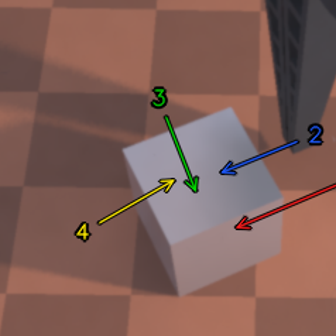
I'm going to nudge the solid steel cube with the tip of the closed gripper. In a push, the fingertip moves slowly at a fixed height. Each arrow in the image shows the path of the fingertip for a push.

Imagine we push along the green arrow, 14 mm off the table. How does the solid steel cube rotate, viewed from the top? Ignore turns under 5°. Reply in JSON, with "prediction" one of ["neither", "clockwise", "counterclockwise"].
{"prediction": "neither"}
